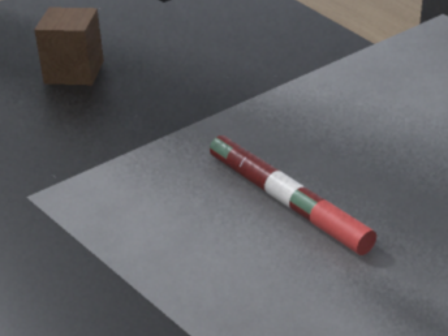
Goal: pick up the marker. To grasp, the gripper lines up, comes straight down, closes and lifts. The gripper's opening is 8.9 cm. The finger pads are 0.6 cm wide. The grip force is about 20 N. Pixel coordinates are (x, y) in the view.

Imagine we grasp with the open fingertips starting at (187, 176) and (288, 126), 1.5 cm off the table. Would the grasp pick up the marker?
No.
